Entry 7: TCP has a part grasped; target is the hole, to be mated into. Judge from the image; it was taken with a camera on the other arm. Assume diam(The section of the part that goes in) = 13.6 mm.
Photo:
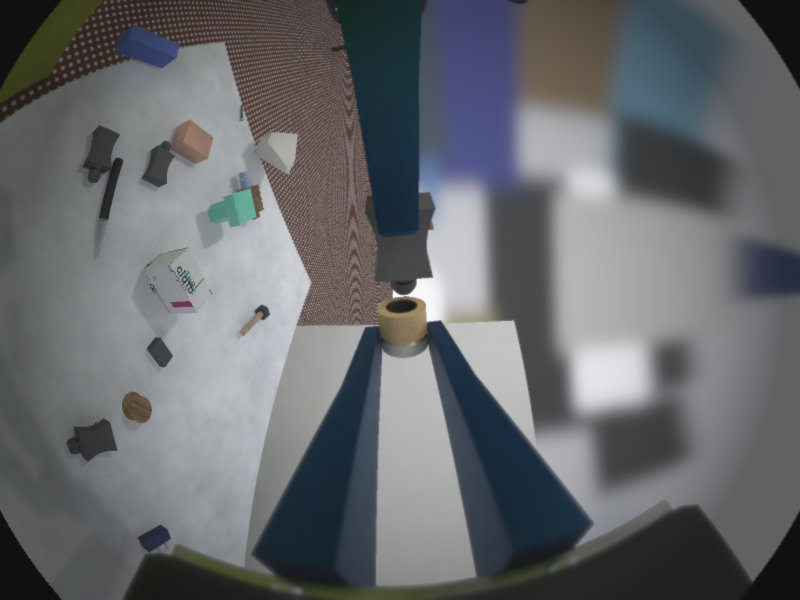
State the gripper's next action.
Swing the part's rear end 21° away from the camera, pivoting on its tip. Shift the part 2 mm left and 11 mm towards the camera. Then push it straight in.
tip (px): (403, 288)
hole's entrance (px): (401, 306)
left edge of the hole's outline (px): (387, 307)
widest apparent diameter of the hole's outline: 29 px
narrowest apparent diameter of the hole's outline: 12 px
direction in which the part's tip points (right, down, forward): [0.05, 0.71, 0.70]
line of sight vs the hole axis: 65°
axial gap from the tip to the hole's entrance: 4 mm
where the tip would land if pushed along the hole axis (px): (404, 296)
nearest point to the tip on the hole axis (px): (400, 297)
